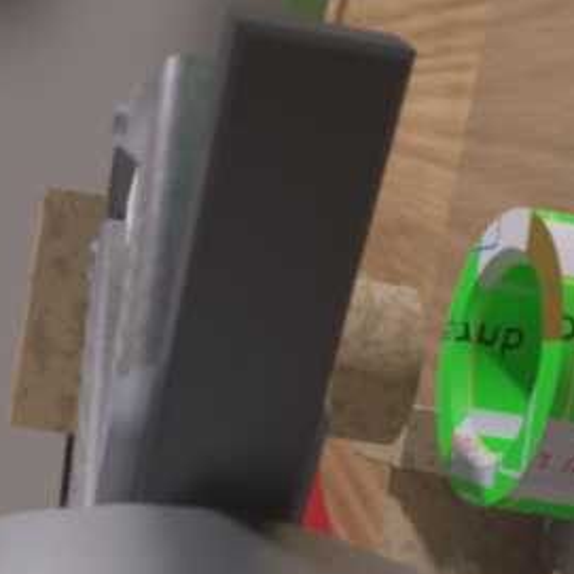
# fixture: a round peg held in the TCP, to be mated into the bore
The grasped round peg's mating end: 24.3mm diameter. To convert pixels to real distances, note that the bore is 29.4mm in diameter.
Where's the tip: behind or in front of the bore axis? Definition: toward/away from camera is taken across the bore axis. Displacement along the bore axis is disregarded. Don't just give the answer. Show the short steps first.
Tip at (395, 366), bore at (492, 356)
Gap along the axis ≈ 14.0 mm
Pushed straight in, it lands at (484, 380)
Its miss has a component of 4.4 px away from the viewer
Scale that way ≈ 2.56 px/mm
Offset = 4.4 / 2.56 = 1.7 mm
=> behind
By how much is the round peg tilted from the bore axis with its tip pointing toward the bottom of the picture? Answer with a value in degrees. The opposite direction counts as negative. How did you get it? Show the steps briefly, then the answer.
Tip at (395, 366)
50 mm back along its center line: (70, 315)
If it were straight, that would be at (70, 315)
The difference has a component of 0.0 px toward the top of the picture
At about 6.7 px/mm, that's 0.0 / 6.7 = 0.0 mm
Its tail end leans asin(0.0 / 50) = 0° that way
=> 0
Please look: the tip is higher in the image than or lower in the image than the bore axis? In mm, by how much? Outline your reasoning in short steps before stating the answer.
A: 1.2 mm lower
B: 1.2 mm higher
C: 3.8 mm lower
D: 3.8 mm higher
Tip at (395, 366), bore at (492, 356)
Gap along the axis ≈ 14.0 mm
Pushed straight in, it lands at (484, 380)
Its miss has a component of 24.8 px toward the bottom of the picture
Scale that way ≈ 6.57 px/mm
Offset = 24.8 / 6.57 = 3.8 mm
=> C
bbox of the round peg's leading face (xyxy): [370, 287, 424, 445]
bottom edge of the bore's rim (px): (477, 451)
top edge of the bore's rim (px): (507, 260)
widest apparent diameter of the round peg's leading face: 159 px
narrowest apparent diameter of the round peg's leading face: 49 px
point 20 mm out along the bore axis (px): (364, 336)
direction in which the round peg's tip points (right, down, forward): [0.99, 0.15, 0.06]
